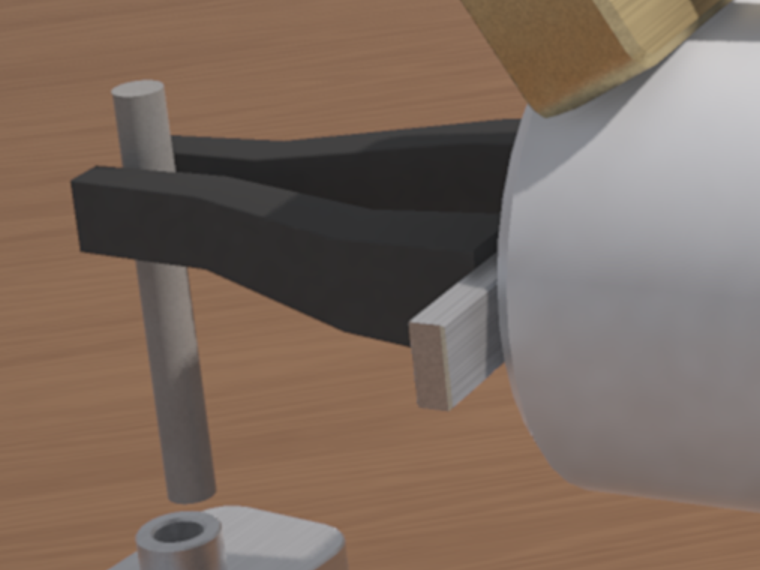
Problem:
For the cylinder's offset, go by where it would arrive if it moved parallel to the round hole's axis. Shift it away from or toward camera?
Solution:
Away

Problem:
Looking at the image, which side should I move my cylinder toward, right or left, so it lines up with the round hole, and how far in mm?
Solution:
Left, 3 mm

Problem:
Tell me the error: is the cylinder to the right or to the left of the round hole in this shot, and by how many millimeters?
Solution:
To the right, 3 millimeters
